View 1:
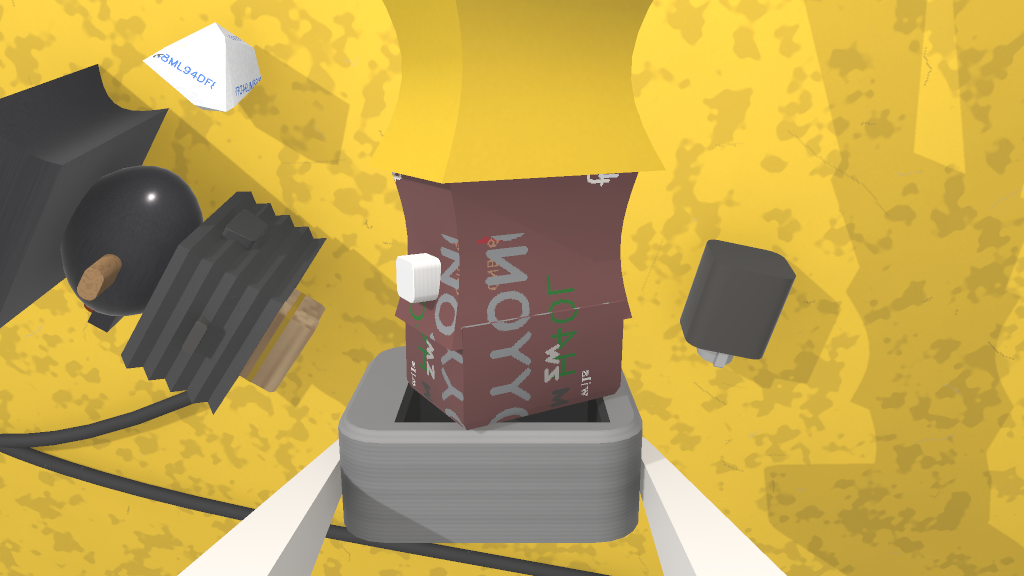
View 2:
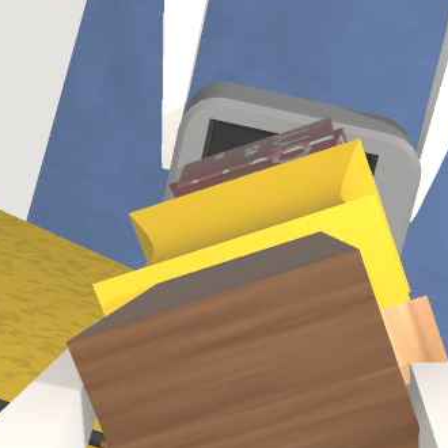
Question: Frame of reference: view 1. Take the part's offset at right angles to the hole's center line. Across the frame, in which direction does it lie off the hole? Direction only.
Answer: right
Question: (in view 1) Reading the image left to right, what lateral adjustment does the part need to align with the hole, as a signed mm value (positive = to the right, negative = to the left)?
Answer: -1.5 mm
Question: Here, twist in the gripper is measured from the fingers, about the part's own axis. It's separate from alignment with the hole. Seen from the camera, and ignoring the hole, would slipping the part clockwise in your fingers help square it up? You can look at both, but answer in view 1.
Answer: Yes
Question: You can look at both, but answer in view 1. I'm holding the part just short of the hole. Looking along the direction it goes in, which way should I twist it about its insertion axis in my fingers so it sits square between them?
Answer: Clockwise
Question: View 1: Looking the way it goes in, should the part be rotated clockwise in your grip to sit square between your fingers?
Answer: Yes
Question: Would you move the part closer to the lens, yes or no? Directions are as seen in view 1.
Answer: No
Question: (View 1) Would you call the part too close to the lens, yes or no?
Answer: Yes
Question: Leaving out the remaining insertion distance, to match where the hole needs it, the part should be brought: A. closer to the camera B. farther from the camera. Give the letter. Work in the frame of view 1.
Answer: B
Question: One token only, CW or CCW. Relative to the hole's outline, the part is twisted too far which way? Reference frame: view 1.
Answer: CCW
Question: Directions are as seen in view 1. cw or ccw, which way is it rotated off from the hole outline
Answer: ccw
